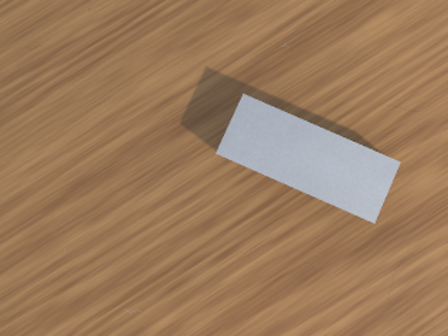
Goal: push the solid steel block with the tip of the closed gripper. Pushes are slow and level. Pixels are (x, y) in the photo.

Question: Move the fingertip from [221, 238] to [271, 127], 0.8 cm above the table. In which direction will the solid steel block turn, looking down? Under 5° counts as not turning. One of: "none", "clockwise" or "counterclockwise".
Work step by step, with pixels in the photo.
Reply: In the photo, it goes mostly up.
The center of mass is at [308, 159].
The push's line passes left of the center of mass.
Pushing up, left of the center of mass, turns it clockwise.
Answer: clockwise
